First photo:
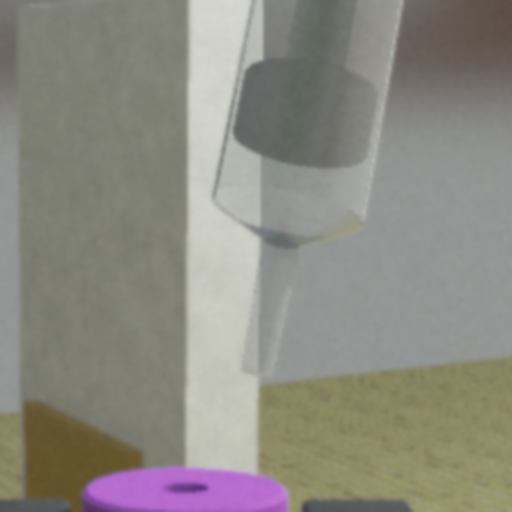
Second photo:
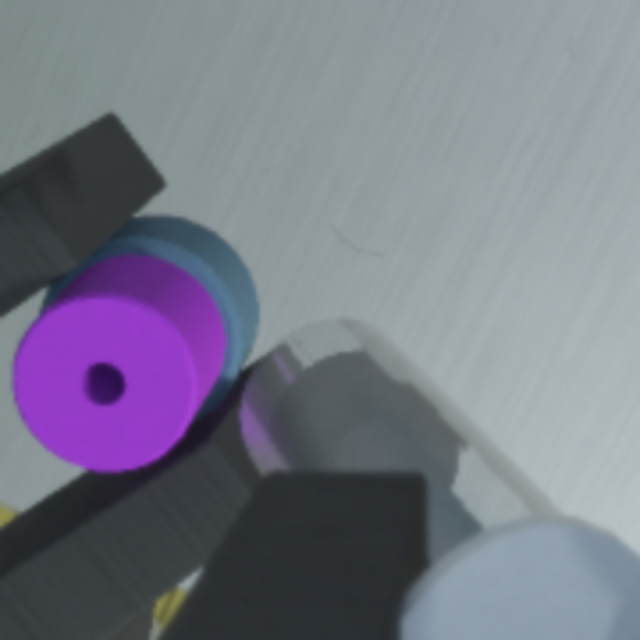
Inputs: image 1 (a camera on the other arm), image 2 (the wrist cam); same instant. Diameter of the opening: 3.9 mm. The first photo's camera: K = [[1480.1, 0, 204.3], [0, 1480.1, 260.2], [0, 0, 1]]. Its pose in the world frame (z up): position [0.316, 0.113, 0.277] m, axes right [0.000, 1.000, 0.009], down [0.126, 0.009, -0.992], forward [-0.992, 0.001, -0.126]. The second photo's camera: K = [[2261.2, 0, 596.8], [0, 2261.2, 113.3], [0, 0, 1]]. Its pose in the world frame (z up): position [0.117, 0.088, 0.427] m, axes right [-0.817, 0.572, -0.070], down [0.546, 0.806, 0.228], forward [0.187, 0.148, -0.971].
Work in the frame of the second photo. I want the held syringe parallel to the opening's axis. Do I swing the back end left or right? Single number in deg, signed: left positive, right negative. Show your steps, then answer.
Tip at (292, 356)
50 mm back along its center line: (454, 565)
If it were straight, that would be at (164, 593)
The difference has a component of 282.9 px right
At about 16.0 px/mm, that's 282.9 / 16.0 = 17.7 mm
Its back end leans asin(17.7 / 50) = 21° that way, so its tip points left
Answer: 21
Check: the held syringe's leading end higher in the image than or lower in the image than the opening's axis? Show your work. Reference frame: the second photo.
Tip at (292, 356), opening at (103, 384)
Gap along the axis ≈ 6.7 mm
Pushed straight in, it lands at (304, 333)
Its miss has a component of 52.2 px up in the image
Scale that way ≈ 11.11 px/mm
Offset = 52.2 / 11.11 = 4.7 mm
Answer: Higher
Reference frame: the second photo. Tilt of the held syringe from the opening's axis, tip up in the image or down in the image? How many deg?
1° down
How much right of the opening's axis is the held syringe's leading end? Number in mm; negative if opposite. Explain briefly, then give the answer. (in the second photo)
Tip at (292, 356), opening at (103, 384)
Gap along the axis ≈ 6.7 mm
Pushed straight in, it lands at (304, 333)
Its miss has a component of 203.1 px right
Scale that way ≈ 11.49 px/mm
Offset = 203.1 / 11.49 = 17.7 mm
Answer: 17.7
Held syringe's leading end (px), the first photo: (256, 373)
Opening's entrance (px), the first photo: (184, 487)
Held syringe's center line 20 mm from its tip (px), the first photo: (295, 167)
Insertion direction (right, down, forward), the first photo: [0.00, 1.00, 0.07]
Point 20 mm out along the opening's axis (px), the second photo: (41, 461)
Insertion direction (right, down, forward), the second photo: [0.03, -0.19, 0.98]
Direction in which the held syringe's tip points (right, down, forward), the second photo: [-0.33, -0.16, 0.93]
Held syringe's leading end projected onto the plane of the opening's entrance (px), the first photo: (256, 446)
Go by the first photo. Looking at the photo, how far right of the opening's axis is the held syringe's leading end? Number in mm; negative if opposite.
6.0
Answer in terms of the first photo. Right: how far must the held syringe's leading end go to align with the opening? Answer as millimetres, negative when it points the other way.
-6.0
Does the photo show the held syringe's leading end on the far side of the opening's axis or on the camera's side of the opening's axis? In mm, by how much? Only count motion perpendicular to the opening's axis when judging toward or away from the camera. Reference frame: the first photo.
17.3 mm to the far side
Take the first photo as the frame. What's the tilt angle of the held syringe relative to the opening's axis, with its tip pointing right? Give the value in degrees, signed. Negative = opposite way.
-11
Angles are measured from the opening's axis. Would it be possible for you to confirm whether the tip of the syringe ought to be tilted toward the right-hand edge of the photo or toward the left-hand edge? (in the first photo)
It ought to be tilted toward the right-hand edge.
